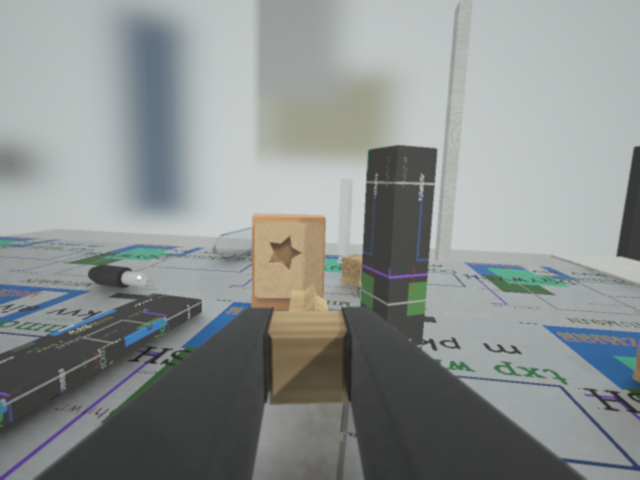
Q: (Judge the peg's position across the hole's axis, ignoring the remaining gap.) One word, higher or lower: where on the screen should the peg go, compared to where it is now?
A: higher
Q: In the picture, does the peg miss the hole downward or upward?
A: It misses downward in the picture.
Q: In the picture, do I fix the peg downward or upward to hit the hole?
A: Fix it upward in the picture.
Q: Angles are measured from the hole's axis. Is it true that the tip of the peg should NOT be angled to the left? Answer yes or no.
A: no
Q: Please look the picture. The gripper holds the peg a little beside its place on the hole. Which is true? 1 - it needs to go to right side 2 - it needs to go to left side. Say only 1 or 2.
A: 2
